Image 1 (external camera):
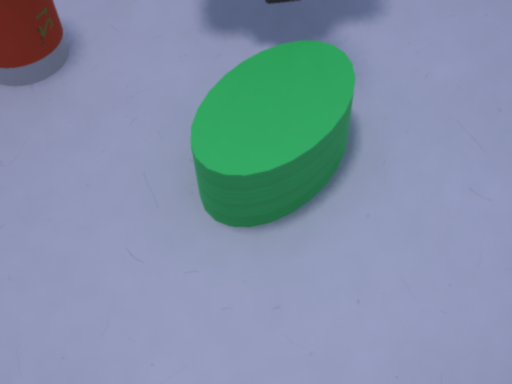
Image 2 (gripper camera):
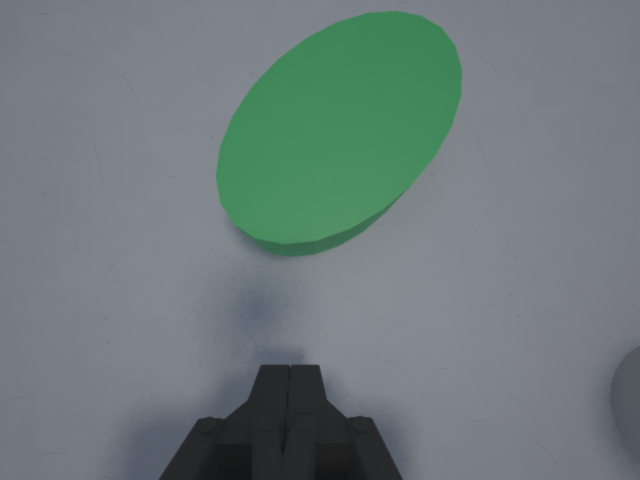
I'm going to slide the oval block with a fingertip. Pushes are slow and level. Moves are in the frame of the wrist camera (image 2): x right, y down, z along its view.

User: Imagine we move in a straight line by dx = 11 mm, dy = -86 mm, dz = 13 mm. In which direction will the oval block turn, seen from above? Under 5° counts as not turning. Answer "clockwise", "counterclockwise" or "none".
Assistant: clockwise

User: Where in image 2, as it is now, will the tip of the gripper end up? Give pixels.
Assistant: (321, 146)

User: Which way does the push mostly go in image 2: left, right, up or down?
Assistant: up

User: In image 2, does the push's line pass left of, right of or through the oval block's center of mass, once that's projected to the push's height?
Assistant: Left of it

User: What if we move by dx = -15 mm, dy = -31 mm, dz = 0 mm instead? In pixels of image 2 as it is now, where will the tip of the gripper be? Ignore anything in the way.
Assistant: (246, 298)

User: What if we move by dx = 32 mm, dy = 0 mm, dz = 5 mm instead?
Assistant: (380, 381)

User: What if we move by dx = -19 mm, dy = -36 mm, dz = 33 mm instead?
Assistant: (253, 272)

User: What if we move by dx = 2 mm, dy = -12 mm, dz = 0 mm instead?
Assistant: (295, 353)
